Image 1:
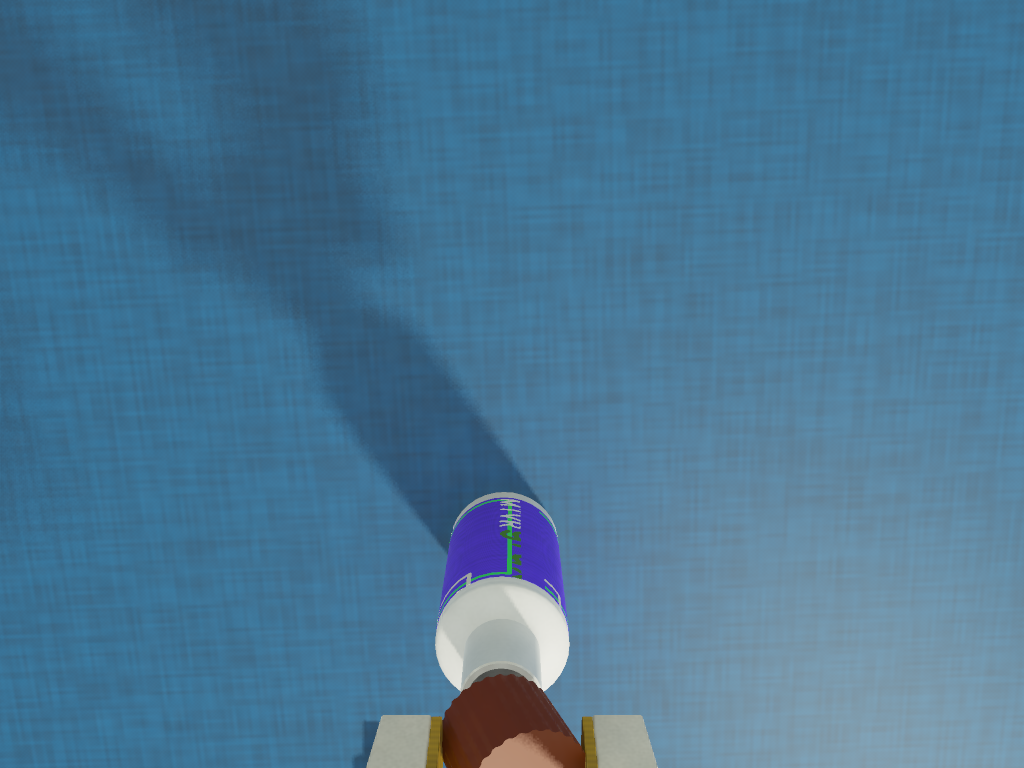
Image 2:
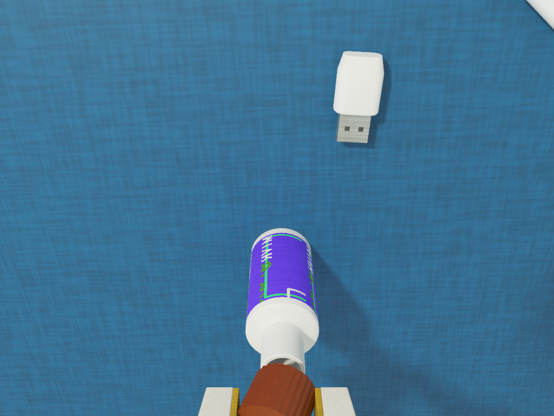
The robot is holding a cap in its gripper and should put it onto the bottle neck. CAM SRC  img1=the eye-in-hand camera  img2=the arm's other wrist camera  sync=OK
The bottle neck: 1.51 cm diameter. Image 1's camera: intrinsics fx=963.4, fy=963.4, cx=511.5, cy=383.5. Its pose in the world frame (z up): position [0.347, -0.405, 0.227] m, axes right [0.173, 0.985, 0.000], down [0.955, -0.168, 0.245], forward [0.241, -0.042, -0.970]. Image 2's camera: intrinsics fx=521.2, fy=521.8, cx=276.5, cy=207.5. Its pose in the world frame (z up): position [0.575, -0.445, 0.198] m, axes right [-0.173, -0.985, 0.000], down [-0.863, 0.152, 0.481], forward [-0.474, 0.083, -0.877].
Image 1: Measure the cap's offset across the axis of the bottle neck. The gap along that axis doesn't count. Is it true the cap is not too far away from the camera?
No
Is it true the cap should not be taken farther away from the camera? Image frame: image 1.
Yes
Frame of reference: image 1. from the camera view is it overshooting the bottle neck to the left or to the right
to the left
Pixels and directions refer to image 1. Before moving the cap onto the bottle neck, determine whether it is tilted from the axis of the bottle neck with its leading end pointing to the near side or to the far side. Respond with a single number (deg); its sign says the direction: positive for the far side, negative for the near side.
1
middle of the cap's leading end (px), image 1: [495, 728]
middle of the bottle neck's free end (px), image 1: [501, 698]
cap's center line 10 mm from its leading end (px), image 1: [514, 762]
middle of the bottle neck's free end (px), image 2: [282, 371]
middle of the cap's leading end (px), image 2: [285, 387]
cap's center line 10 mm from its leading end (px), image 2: [275, 412]
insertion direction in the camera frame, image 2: [0.00, -0.48, 0.88]
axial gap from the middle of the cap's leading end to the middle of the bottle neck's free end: 7.8 mm
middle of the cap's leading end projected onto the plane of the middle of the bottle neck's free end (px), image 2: [285, 369]
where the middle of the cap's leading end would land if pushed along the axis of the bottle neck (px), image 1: [496, 703]
